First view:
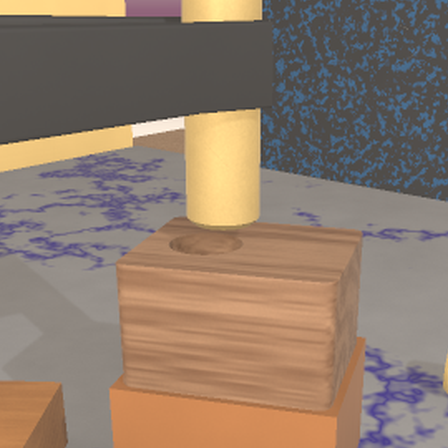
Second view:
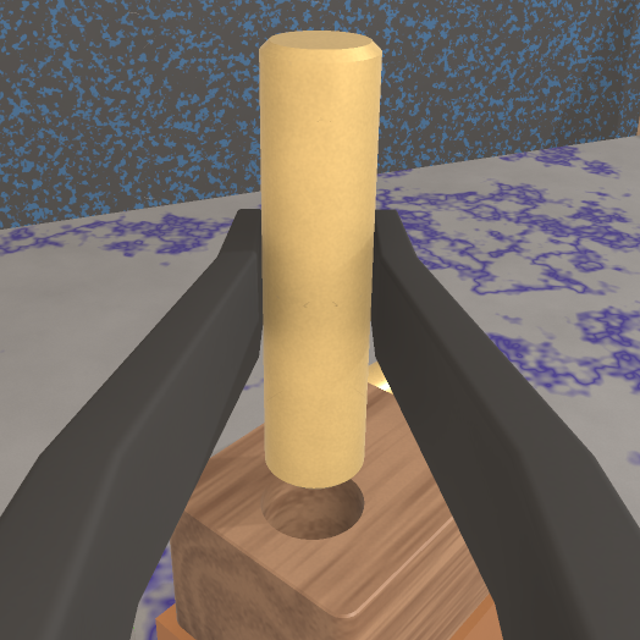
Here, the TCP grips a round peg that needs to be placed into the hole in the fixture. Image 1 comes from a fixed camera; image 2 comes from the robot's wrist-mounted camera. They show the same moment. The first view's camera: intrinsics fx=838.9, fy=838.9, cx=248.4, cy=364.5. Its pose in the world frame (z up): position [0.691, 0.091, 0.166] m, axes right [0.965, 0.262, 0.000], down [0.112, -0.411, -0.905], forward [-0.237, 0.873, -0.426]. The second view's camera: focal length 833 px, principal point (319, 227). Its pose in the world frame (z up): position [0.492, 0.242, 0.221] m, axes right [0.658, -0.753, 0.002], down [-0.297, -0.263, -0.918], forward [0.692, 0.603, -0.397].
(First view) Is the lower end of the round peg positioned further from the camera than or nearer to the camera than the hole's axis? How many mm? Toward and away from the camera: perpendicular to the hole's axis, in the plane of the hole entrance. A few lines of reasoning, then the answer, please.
The first view: leading end at (223, 221), hole at (206, 243)
The second view: leading end at (314, 461), hole at (312, 501)
Let g be the gap along the axis, d the offset away from the first view's camera, and s the offset to the right in the first view
s ≈ 5.8 mm
In the first view it looks 7.1 mm out along the axis: 0.96 g + 0.29 d = 7.1
In the second view it looks 0.5 mm across the axis (right is positive): -0.91 d + 0.41 s = 0.5
Solving: g = 6.8 mm, d = 2.1 mm
Answer: Further, 2.1 mm
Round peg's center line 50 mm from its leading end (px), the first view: (222, 60)
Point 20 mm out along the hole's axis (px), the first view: (204, 183)
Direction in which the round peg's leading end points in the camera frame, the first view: [-0.01, 0.90, 0.43]
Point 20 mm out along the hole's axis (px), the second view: (312, 432)
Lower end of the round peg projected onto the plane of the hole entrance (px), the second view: (314, 483)
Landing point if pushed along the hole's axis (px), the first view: (223, 241)

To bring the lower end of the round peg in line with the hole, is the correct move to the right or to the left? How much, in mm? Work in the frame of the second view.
Left, 0.5 mm
